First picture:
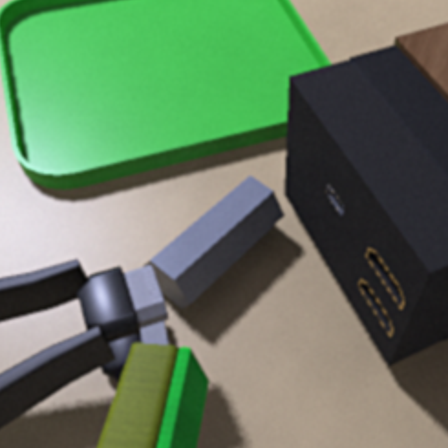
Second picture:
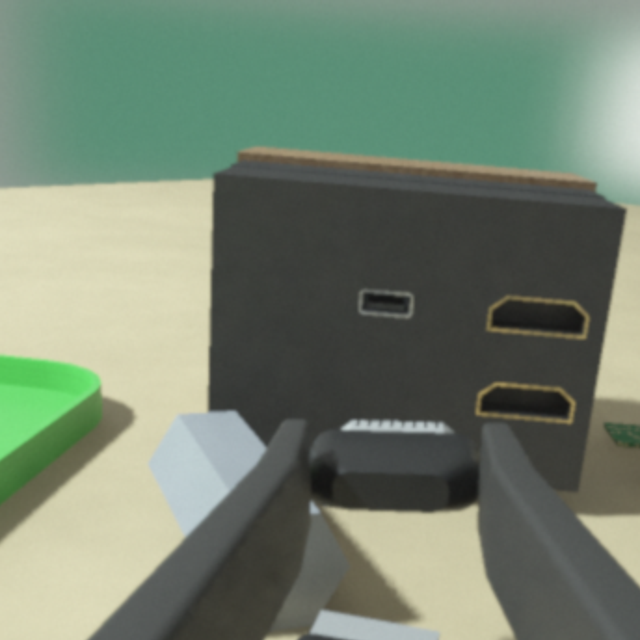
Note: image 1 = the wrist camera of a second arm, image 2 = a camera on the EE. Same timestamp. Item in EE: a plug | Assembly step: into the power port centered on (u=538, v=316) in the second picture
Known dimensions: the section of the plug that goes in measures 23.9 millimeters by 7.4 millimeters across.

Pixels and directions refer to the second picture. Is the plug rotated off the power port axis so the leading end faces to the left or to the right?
Right
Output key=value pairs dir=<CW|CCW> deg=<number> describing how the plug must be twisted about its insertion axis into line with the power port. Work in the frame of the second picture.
dir=CW deg=4
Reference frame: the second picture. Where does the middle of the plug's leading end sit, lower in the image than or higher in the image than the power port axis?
Lower
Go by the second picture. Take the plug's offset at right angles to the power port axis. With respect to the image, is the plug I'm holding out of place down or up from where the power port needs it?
down
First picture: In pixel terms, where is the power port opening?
x=385, y=275
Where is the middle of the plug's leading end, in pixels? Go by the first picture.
x=159, y=288
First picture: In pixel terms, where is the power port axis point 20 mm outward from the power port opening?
x=338, y=295
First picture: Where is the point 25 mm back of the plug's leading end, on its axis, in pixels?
x=92, y=310
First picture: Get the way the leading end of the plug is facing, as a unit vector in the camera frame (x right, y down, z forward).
[0.91, -0.28, 0.32]
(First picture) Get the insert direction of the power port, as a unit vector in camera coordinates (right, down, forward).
[0.89, -0.33, 0.30]
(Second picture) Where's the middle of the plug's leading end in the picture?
x=397, y=440
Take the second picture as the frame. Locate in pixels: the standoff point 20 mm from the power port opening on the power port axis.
x=550, y=334
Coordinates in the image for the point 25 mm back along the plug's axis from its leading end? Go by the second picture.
x=391, y=485
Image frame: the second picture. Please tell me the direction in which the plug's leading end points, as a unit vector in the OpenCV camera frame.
[0.08, -0.30, 0.95]
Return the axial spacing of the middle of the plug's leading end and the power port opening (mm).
77.5 mm
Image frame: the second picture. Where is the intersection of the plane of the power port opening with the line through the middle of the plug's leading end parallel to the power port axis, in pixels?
x=397, y=342
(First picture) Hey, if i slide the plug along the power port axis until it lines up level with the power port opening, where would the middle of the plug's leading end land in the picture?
x=337, y=221
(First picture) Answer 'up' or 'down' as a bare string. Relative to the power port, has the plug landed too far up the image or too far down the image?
up
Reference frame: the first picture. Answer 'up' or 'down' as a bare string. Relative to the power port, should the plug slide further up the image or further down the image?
down
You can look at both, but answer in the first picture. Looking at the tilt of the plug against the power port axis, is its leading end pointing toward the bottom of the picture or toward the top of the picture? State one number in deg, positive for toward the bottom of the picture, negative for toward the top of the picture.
3
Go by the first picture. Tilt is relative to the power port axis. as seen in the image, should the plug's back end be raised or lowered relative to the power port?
it should be lowered.
